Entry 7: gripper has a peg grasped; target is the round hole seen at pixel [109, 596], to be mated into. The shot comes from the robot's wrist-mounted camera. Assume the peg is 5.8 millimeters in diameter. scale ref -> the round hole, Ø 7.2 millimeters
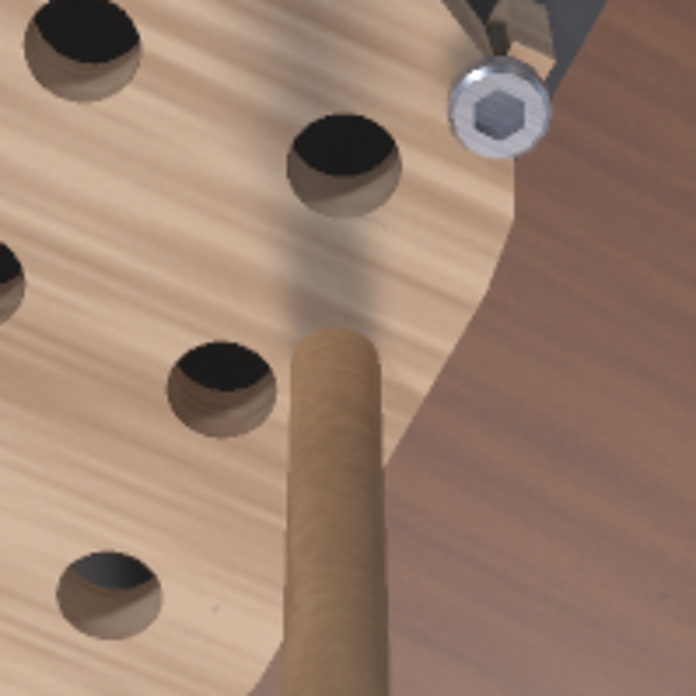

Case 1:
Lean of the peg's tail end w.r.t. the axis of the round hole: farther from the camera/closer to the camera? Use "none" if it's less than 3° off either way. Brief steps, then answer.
If it were straight, the peg would be seen about 29° from end-on
It's seen about 29° from end-on
Its tail end leans 29 - 29 = 0°
=> none
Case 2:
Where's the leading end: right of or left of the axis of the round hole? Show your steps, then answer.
Leading end at (335, 367), round hole at (109, 596)
Gap along the axis ≈ 0.2 mm
Pushed straight in, it lands at (335, 366)
Its miss has a component of 208.7 px right
Scale that way ≈ 15.1 px/mm
Offset = 208.7 / 15.1 = 13.8 mm
=> Right
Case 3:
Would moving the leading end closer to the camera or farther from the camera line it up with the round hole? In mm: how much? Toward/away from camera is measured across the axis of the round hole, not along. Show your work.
Leading end at (335, 367), round hole at (109, 596)
Gap along the axis ≈ 0.2 mm
Pushed straight in, it lands at (335, 366)
Its miss has a component of 245.1 px closer to the camera
Scale that way ≈ 12.94 px/mm
Offset = 245.1 / 12.94 = 18.9 mm
=> Farther, 18.9 mm
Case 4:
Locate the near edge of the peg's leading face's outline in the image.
(339, 327)
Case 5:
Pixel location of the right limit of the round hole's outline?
(162, 599)
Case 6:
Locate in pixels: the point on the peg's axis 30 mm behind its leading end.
(335, 629)
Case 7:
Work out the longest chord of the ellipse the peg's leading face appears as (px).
90 px
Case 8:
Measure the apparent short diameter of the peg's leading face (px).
78 px
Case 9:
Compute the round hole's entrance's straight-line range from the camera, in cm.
18.7 cm
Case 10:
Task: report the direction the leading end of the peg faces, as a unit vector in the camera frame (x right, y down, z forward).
[0.00, -0.46, 0.89]
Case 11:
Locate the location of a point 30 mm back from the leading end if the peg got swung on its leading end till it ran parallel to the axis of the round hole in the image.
(335, 629)
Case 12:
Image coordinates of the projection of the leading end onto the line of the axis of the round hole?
(109, 597)
